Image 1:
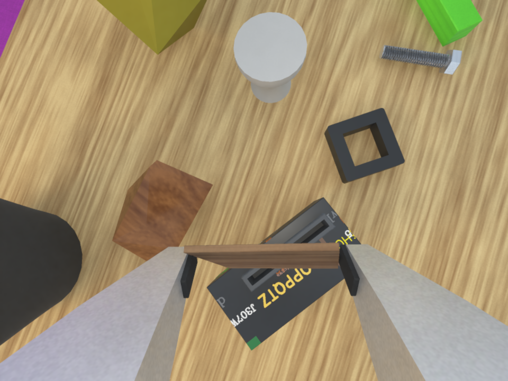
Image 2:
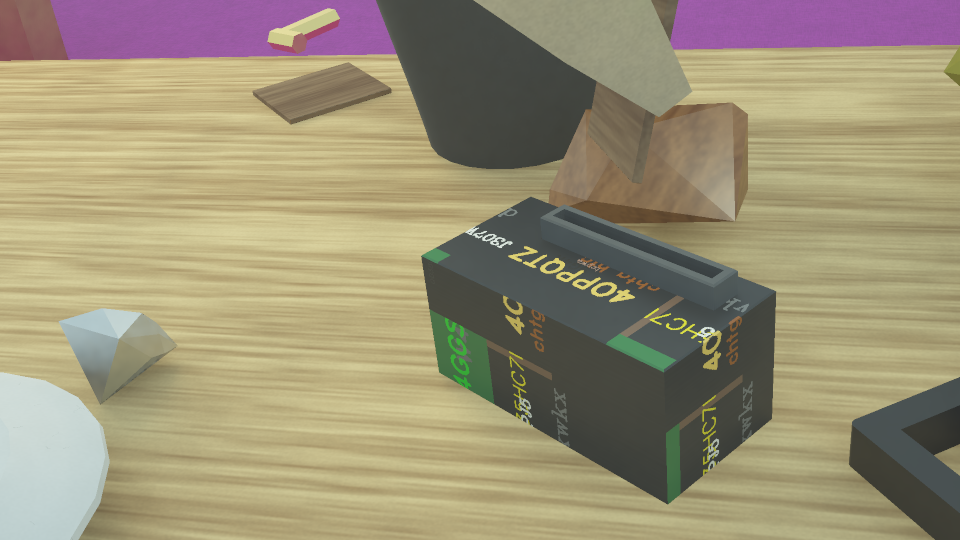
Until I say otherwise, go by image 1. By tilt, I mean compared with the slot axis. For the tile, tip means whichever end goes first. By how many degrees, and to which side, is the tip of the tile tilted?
11° to the right

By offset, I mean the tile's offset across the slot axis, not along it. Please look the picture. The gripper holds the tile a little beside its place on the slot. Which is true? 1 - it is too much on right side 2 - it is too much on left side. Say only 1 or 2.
2

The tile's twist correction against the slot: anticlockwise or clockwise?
The twist correction is anticlockwise.

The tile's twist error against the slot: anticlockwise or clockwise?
The twist error is clockwise.

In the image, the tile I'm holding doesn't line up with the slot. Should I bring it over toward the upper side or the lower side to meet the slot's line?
upper

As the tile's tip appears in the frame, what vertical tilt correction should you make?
Tip tilted up

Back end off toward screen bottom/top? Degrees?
Toward screen top, 16°
